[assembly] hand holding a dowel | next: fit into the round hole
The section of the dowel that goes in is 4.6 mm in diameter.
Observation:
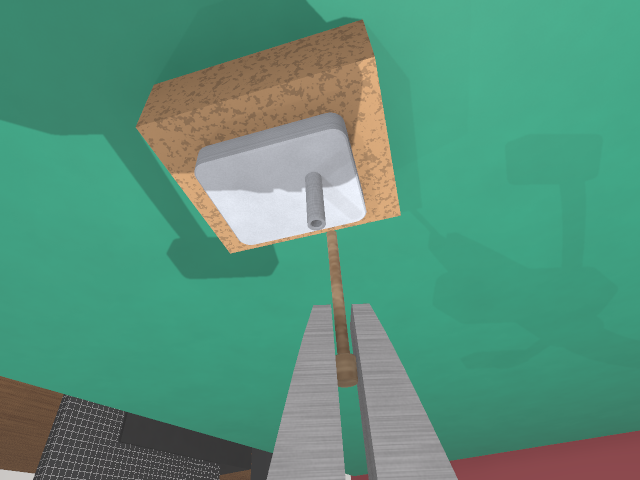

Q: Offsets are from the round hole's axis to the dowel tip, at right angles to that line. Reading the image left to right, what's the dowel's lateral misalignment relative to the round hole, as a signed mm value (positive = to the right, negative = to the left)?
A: +6.6 mm
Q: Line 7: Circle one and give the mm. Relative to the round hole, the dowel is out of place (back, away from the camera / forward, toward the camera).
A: Forward, toward the camera, 1.1 mm
